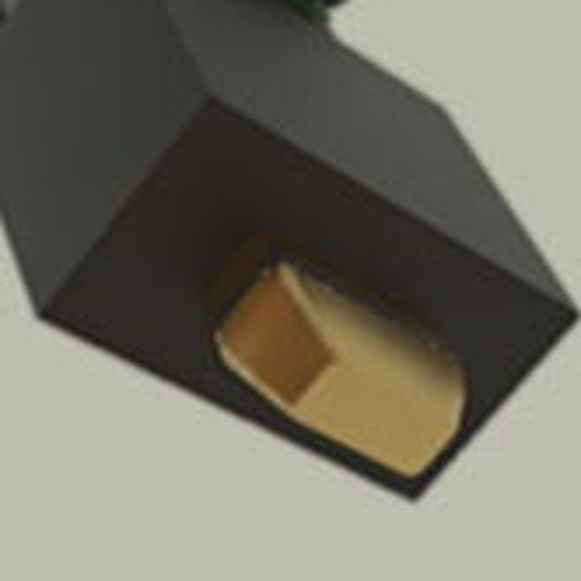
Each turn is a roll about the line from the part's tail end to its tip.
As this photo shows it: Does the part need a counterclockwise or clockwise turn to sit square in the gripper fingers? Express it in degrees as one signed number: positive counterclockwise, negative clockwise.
-18
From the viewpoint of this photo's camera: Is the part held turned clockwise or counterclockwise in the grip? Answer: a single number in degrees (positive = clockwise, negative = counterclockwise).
-18
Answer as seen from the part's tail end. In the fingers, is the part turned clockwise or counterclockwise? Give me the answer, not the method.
clockwise
